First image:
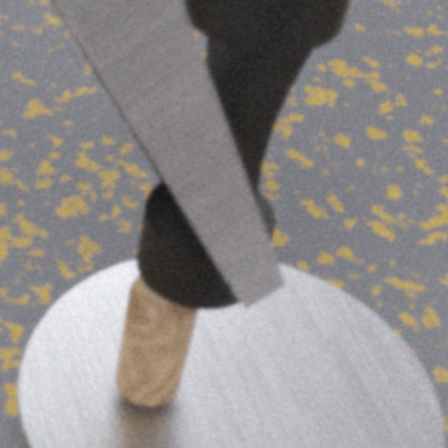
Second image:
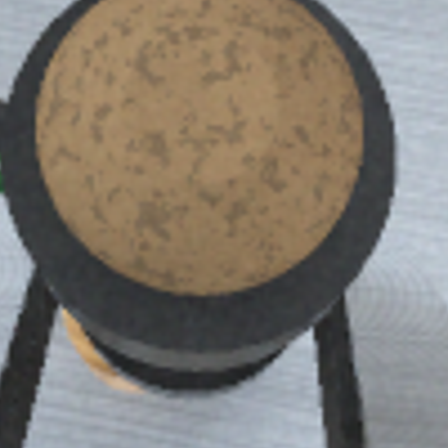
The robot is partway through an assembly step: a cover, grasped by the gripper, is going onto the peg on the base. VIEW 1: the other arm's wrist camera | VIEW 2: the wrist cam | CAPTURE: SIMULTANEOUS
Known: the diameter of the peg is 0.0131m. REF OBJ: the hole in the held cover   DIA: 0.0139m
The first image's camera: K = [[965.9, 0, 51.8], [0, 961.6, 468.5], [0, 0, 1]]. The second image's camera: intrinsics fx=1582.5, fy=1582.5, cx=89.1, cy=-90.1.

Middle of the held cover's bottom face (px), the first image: [197, 267]
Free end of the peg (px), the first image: [166, 286]
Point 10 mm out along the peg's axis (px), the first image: [176, 242]
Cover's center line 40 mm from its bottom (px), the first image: [251, 42]
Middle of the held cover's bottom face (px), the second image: [187, 279]
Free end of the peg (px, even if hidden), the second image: [130, 305]
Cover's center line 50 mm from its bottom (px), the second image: [195, 175]
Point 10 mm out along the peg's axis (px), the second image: [128, 293]
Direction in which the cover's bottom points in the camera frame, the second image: [0.05, 0.34, 0.94]
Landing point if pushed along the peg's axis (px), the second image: [187, 290]
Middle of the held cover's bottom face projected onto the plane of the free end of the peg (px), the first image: [188, 304]

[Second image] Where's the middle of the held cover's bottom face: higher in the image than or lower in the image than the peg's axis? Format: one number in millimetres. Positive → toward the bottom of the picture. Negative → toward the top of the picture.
-1.3

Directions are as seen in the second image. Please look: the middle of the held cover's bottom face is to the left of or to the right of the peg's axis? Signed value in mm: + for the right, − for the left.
5.4

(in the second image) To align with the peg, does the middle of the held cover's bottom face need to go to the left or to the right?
Left

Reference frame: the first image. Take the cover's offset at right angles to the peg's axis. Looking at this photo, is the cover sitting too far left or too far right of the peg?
It's sitting too far right.

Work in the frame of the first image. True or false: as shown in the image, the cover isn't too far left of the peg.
True
